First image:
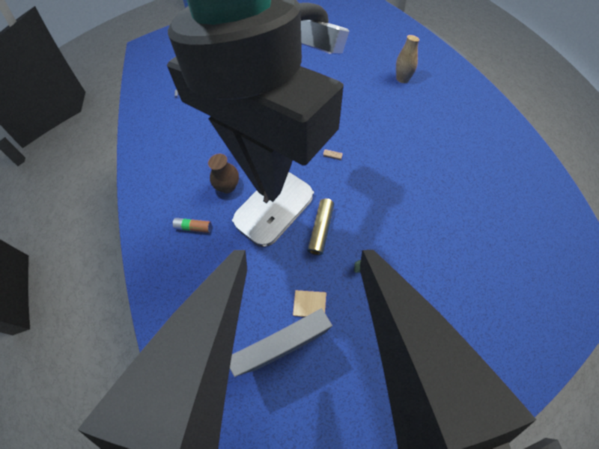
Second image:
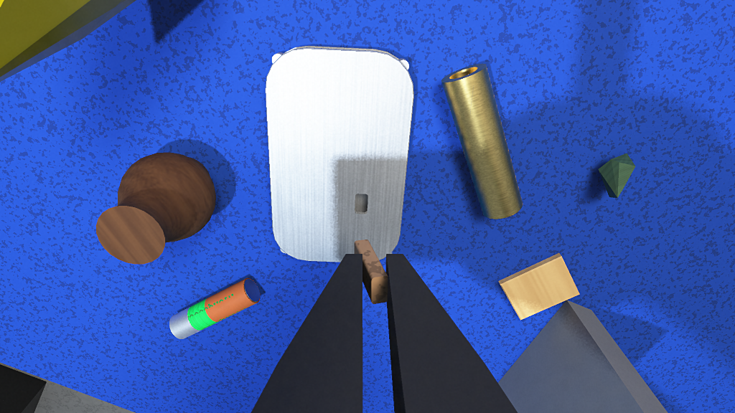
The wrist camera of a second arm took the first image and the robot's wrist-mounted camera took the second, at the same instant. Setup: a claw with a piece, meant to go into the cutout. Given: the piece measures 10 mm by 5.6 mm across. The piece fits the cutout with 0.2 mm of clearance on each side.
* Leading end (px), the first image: (267, 199)
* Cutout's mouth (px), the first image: (270, 220)
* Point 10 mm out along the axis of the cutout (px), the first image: (269, 216)
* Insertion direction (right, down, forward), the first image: [0.04, 0.44, 0.90]
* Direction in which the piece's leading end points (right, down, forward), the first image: [-0.18, 0.35, 0.92]
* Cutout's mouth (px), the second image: (361, 204)
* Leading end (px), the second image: (361, 252)
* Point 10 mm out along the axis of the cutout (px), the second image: (361, 213)
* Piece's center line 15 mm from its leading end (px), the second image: (371, 273)
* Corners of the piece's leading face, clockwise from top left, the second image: (354, 240), (368, 239), (368, 262), (354, 264)
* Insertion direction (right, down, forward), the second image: [0.00, -0.44, 0.90]
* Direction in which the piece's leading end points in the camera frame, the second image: [-0.23, -0.38, 0.89]
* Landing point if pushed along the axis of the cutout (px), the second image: (361, 199)
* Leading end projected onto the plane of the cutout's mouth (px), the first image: (272, 218)

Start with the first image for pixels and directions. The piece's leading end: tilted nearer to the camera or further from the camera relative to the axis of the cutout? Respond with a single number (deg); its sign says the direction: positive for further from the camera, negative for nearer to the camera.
9

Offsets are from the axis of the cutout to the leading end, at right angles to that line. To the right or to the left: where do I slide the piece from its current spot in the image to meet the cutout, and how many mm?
To the left, 1.9 mm

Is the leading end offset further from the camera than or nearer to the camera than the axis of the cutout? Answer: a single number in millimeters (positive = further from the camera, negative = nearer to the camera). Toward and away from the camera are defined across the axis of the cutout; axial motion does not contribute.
1.3

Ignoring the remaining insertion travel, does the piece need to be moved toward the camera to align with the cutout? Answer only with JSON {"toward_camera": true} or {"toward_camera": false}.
{"toward_camera": true}

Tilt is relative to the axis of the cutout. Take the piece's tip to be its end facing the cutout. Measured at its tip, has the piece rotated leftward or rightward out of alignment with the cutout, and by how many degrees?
Leftward, 10°

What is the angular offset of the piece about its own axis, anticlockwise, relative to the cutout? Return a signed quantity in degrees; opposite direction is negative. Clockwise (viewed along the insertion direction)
3

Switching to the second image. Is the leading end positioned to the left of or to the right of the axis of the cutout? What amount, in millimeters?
0.2 mm right
